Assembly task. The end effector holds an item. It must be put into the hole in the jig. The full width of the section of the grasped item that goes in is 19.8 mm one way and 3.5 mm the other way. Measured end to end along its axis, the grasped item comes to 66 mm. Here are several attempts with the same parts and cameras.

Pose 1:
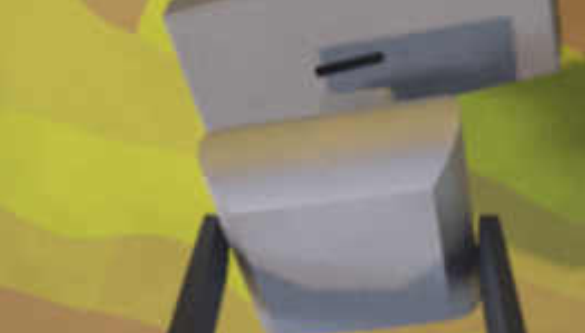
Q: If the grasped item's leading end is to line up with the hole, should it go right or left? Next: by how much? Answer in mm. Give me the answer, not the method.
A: Left, 0.6 mm
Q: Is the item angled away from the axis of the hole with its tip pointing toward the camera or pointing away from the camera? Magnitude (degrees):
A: Toward, 1°
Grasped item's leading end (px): [355, 96]
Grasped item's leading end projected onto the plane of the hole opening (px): [353, 77]

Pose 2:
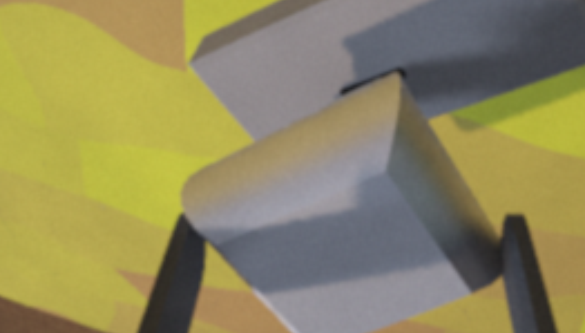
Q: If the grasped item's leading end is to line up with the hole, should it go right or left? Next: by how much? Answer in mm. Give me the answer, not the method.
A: Right, 3.7 mm
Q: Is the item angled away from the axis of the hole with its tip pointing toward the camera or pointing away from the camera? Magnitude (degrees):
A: Away, 12°
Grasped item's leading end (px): [354, 96]
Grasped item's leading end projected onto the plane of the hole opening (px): [356, 89]

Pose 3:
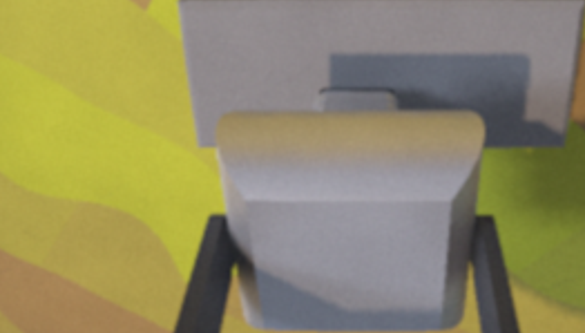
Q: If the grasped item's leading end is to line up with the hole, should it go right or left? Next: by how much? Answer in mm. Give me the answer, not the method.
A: 0.0 mm
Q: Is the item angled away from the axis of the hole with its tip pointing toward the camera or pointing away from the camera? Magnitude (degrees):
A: 0°
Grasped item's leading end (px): [356, 96]
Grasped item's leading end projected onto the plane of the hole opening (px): [357, 94]
